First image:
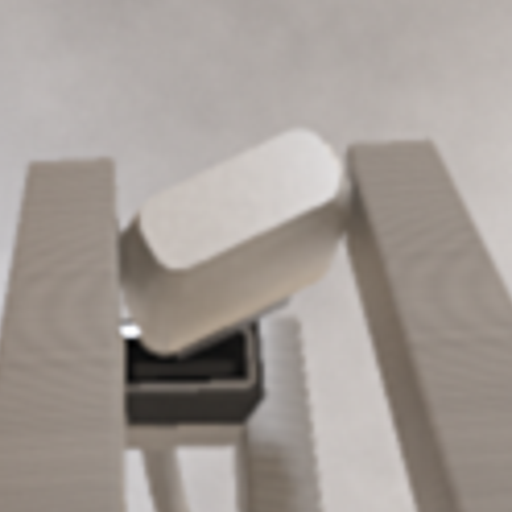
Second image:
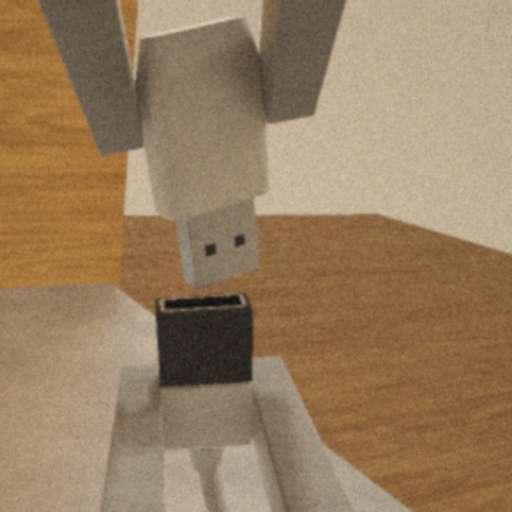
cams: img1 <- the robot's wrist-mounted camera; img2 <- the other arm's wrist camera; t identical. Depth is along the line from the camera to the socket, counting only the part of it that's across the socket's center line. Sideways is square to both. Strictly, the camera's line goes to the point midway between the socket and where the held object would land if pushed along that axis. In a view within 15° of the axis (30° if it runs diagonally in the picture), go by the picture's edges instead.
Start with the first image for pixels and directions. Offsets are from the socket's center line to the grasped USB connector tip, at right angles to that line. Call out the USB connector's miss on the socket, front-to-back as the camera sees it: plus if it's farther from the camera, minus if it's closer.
+5.0 mm

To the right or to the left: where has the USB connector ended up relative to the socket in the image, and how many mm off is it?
To the right, 1.5 mm

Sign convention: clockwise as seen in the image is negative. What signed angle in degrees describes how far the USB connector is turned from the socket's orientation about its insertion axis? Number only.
23

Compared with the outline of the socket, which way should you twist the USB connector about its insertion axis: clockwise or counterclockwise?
Twist it clockwise.

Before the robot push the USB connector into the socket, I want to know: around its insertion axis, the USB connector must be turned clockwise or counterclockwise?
Clockwise

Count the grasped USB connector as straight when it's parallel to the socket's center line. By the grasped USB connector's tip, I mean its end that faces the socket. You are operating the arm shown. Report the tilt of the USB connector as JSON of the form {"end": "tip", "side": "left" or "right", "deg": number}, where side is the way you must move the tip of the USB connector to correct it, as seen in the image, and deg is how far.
{"end": "tip", "side": "left", "deg": 4}

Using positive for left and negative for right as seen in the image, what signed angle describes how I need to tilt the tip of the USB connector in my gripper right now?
4°

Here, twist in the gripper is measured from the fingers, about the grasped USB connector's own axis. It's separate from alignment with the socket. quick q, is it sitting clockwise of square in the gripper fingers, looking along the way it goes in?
no

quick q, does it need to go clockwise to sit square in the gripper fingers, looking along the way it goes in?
yes

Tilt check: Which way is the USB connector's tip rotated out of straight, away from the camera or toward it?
The tip is rotated 5° away from the camera.

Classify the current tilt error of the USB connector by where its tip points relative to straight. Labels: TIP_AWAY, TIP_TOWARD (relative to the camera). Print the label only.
TIP_AWAY
